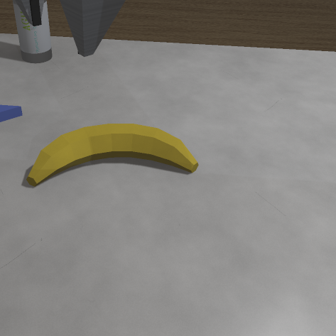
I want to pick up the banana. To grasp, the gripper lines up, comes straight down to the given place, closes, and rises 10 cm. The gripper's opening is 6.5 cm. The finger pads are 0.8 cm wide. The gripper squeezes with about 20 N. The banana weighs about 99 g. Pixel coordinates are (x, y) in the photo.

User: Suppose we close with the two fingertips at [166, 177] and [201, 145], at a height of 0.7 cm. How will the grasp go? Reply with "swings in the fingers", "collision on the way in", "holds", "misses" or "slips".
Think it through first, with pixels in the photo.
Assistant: Way in: clear.
The fingers overlap it by 1.3 cm from their tips.
Width at the pads: 2.2 cm
Once gripped, the pads press on it about 20° from head-on.
Weight: about 99 g
Center of mass: [111, 147], 7.4 cm horizontally from the middle of where it's gripped
The pads can hold that.
Answer: holds
